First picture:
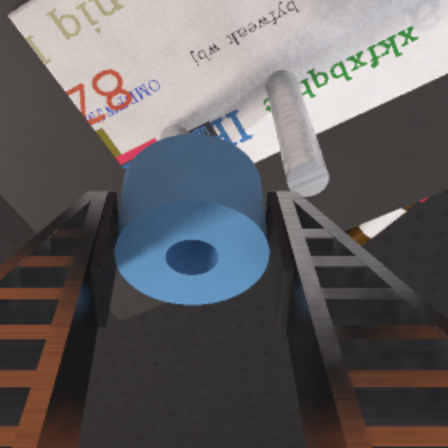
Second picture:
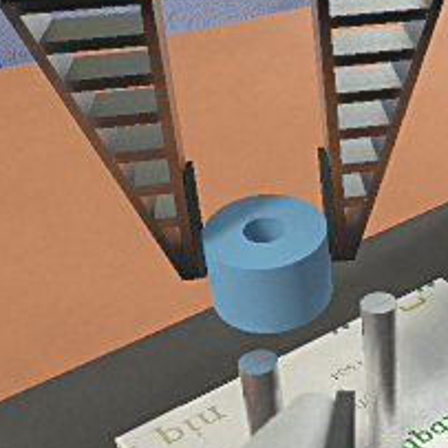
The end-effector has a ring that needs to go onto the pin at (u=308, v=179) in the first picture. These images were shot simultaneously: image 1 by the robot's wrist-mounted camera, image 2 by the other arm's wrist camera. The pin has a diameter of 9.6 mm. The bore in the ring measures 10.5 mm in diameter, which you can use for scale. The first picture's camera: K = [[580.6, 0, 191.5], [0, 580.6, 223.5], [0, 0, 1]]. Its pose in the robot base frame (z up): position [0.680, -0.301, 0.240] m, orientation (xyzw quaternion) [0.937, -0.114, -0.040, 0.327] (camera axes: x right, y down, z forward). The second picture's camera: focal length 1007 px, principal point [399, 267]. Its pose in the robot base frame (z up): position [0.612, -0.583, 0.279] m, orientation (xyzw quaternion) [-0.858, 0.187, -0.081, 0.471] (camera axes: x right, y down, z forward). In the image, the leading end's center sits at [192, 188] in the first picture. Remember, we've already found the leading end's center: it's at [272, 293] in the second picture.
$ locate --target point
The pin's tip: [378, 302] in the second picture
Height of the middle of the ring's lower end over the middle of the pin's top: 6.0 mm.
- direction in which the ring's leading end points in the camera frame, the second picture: [0.02, 0.77, 0.64]
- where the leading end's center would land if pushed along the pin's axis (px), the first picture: [192, 173]
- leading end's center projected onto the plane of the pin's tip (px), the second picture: [275, 312]
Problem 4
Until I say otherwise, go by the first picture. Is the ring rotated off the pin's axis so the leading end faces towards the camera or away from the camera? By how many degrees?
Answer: 6 deg towards
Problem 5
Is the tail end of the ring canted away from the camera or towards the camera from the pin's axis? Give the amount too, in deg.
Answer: 6 deg away
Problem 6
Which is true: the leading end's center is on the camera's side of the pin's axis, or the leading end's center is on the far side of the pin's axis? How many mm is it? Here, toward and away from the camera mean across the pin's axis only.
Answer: 6.3 mm to the camera's side
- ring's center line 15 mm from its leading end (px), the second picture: [266, 247]
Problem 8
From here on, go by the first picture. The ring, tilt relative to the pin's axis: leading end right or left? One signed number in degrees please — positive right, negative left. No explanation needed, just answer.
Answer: 1
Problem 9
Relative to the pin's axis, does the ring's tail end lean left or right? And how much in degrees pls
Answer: 1 deg left
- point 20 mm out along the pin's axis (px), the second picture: [374, 237]
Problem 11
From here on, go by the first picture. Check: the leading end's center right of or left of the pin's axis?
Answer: left
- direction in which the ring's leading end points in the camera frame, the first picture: [0.00, -0.71, 0.71]
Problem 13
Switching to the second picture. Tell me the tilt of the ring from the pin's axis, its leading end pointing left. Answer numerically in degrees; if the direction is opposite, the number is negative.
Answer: 0
